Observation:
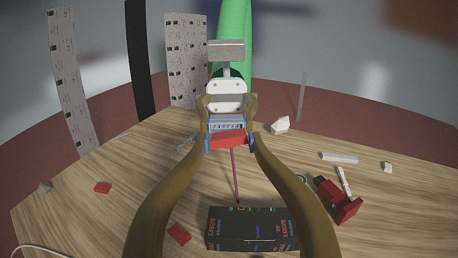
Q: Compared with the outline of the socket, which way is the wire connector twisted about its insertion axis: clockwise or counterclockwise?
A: It's twisted counterclockwise.
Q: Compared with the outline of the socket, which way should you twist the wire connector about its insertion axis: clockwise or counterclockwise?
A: Twist it clockwise.
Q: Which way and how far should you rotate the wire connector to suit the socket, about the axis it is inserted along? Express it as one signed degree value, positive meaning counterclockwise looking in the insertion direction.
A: -9.1°
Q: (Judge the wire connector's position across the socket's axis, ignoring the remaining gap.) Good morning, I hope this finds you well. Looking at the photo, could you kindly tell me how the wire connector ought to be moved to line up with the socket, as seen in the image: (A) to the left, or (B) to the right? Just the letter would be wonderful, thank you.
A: A
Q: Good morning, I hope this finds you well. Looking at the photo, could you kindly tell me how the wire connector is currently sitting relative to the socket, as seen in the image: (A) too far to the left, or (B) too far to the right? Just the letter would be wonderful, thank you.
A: B
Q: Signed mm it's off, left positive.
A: -2.1 mm
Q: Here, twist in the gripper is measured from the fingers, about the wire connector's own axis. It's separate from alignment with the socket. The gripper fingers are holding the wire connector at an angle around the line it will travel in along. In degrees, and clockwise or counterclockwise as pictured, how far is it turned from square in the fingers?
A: 9.1 degrees, counterclockwise
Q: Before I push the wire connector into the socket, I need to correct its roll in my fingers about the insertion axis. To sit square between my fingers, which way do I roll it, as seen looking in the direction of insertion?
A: Clockwise
